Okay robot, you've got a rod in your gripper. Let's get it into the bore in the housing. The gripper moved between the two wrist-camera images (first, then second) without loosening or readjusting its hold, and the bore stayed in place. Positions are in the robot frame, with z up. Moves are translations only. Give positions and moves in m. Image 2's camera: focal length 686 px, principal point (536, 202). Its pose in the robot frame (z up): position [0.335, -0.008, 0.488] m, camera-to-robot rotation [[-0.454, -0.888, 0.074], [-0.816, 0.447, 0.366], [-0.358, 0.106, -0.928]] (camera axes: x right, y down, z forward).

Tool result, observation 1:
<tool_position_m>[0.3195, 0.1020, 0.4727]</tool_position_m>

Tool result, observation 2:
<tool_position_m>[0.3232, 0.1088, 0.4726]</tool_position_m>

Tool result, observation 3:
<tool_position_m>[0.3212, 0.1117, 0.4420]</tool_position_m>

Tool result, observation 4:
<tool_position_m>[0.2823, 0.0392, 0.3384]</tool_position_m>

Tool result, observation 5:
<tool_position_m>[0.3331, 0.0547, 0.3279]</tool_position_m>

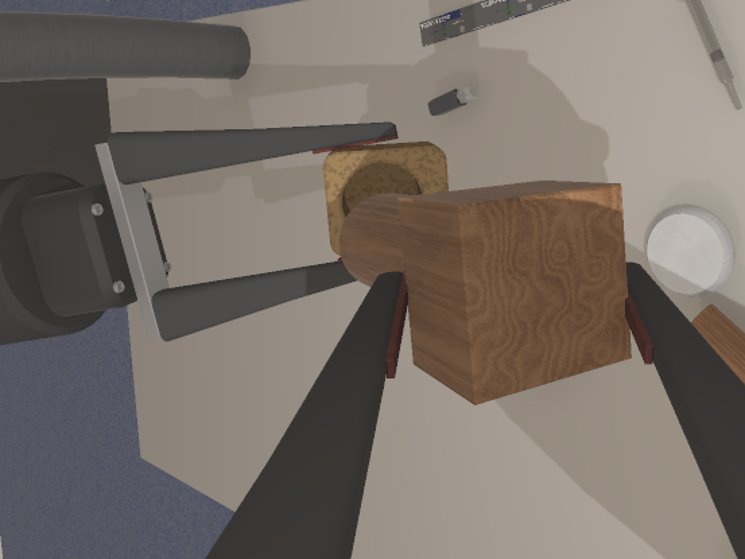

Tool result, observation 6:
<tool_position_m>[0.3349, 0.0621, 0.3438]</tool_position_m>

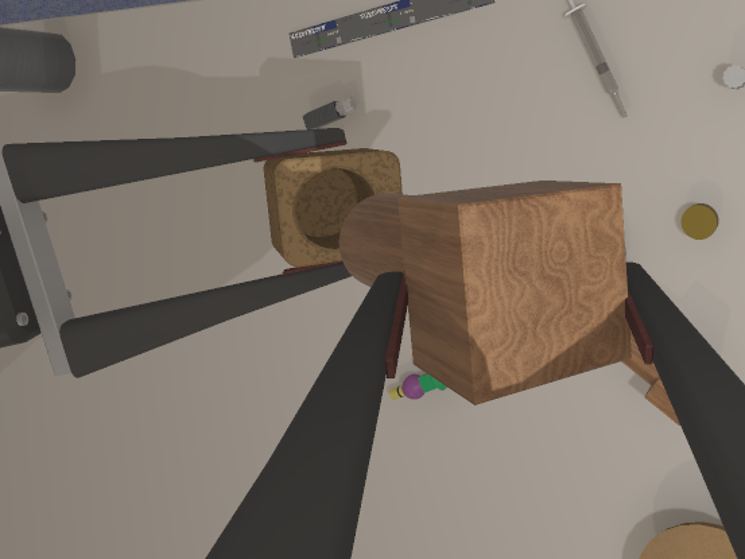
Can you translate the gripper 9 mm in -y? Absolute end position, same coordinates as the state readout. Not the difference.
[0.3349, 0.0531, 0.3438]
